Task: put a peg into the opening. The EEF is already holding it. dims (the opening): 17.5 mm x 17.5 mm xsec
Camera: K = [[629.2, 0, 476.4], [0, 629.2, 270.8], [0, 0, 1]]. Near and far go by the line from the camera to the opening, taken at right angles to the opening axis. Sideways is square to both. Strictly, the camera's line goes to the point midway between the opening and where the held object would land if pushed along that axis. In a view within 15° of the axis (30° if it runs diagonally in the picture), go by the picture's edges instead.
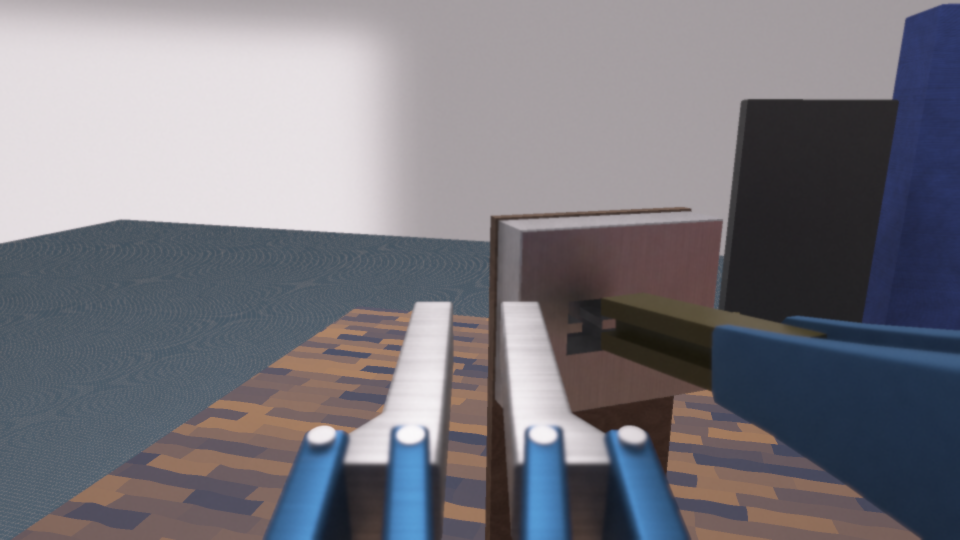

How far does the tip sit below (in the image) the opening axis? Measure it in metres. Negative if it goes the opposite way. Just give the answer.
-0.006
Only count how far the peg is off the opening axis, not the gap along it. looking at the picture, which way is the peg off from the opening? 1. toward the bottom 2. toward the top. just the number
2
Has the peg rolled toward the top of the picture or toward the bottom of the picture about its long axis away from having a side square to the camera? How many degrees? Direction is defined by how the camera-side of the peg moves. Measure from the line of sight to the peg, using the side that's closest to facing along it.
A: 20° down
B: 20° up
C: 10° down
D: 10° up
A
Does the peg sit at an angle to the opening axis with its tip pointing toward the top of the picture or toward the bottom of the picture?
down
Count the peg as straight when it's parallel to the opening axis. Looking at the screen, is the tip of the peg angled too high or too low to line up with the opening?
Too low
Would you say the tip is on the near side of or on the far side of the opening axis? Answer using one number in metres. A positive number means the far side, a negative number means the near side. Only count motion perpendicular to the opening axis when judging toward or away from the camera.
0.000
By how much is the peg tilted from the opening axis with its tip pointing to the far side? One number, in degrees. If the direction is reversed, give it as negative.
-1
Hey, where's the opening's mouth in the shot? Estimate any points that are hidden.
(592, 326)
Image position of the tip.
(622, 320)
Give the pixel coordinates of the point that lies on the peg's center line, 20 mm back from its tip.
(669, 334)
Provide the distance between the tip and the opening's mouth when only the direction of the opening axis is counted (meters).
0.011
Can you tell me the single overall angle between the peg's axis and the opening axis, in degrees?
8
